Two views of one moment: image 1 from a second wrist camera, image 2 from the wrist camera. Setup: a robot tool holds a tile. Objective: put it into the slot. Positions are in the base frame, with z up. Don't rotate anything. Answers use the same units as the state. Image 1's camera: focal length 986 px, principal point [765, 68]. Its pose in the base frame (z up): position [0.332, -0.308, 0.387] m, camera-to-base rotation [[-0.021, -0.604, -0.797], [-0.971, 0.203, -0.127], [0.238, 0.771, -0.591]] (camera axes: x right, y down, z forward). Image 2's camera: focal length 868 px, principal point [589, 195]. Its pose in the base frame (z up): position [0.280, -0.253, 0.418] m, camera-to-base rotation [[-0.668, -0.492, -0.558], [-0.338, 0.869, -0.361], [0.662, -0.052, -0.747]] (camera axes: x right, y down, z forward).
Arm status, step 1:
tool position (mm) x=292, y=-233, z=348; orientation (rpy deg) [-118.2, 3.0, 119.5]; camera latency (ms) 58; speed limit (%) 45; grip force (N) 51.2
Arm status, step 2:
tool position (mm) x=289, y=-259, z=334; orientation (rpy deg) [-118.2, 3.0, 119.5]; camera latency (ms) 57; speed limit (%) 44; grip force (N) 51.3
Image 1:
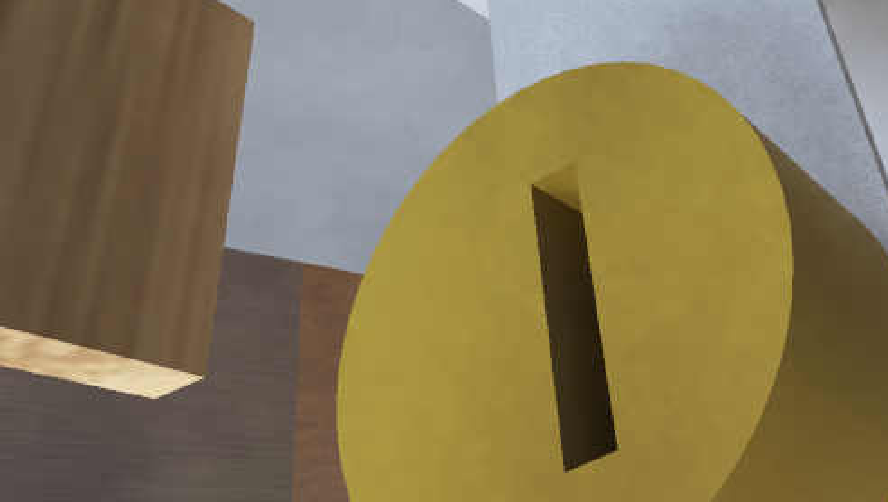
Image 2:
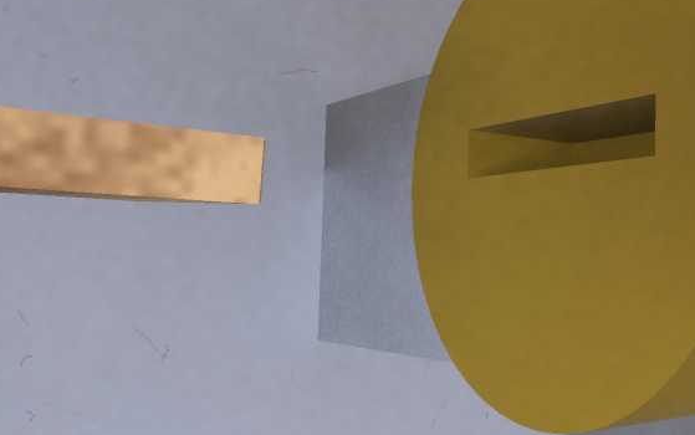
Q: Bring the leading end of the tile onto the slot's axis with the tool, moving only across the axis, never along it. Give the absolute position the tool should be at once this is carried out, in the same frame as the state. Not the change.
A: x=292, y=-265, z=336

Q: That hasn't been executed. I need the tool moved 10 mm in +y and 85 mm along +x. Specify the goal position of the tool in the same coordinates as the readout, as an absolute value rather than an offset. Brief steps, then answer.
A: Now at x=289, y=-259, z=334
Move by x=85, y=10, z=0
x: 289 + 85 = 374
y: -259 + 10 = -249
z: 334 + 0 = 334
So: x=374, y=-249, z=334

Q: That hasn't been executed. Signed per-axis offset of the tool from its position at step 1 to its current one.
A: x=-3, y=-26, z=-14

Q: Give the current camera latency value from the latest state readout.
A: 57 ms
